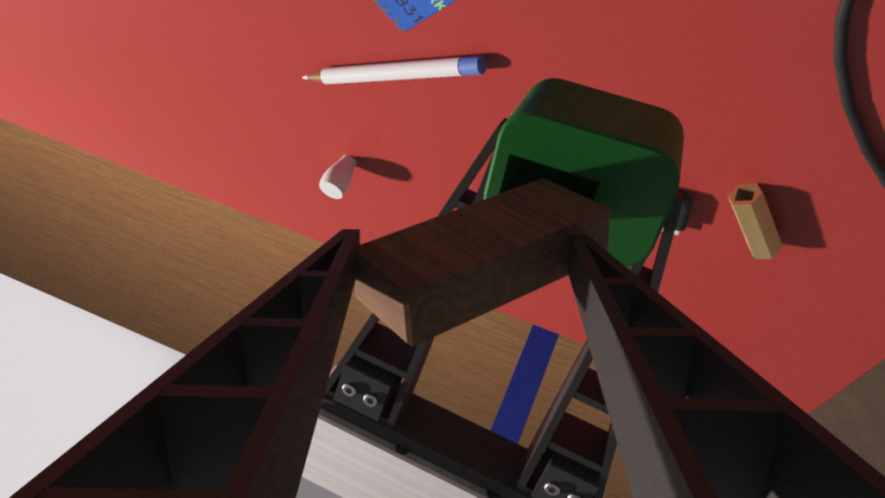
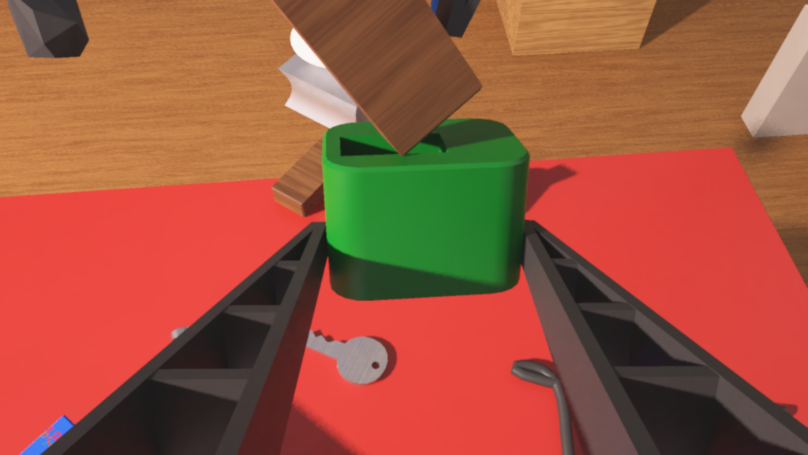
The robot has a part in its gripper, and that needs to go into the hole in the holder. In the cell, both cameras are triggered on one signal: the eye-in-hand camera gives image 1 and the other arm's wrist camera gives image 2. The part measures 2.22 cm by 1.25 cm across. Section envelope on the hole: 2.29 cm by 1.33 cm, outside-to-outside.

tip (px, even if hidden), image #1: (576, 215)
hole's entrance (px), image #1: (546, 191)
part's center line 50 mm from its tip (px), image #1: (399, 288)
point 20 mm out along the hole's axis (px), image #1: (529, 226)
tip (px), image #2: (433, 115)
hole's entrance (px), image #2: (392, 144)
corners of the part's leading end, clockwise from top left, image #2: (389, 138), (459, 77), (480, 90), (405, 154)
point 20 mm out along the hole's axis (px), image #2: (391, 51)
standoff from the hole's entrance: 6 mm
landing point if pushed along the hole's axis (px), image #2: (432, 143)
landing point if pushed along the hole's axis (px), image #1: (580, 204)

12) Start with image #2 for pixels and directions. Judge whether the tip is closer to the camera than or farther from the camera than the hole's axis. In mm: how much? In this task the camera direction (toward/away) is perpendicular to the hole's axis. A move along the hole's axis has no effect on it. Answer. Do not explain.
0 mm

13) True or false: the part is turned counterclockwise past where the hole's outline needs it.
True

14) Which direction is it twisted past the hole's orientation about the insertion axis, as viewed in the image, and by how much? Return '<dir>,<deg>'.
counterclockwise,13.2

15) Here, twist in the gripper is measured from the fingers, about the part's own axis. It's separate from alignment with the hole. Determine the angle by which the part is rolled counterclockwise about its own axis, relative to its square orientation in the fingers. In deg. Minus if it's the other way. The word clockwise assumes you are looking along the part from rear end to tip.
6.2

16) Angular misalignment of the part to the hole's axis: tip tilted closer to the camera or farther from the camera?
farther

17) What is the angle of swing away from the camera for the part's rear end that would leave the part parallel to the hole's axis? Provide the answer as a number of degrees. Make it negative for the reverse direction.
15.8

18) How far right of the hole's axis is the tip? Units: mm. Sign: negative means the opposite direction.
9

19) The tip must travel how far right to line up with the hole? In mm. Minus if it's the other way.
-9

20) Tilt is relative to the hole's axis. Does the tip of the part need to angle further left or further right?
Further left

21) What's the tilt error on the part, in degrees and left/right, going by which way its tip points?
33.7° right

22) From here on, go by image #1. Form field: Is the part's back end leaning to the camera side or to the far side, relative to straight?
The back end leans 14.9° to the far side.

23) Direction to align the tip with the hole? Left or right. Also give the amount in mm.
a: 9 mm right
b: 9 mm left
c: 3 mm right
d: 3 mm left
b

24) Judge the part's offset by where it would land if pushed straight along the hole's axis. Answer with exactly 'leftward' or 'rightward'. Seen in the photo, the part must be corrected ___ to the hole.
leftward
